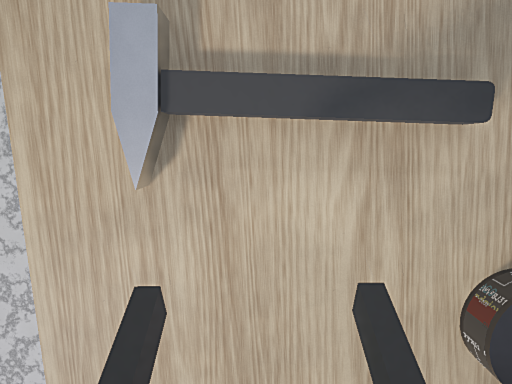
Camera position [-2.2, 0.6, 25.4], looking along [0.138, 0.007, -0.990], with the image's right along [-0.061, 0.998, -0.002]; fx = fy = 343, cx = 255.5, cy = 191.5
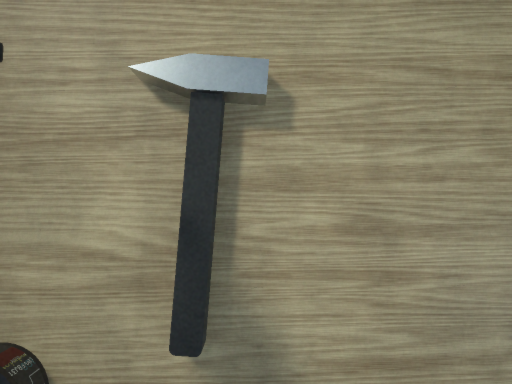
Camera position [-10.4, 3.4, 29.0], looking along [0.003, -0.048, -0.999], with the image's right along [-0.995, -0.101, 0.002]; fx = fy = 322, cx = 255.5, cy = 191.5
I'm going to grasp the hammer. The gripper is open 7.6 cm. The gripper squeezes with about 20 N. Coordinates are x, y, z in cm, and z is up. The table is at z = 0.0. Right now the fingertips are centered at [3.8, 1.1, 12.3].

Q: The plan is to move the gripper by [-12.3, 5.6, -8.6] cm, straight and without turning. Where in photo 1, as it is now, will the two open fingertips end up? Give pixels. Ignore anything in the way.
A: [300, 46] and [426, 44]

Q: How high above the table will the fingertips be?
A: 3.7 cm

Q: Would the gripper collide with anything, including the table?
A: No.

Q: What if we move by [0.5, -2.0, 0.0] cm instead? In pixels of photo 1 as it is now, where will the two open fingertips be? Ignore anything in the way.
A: [115, 307] and [303, 304]

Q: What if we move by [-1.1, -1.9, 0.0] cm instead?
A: [117, 268] and [308, 265]
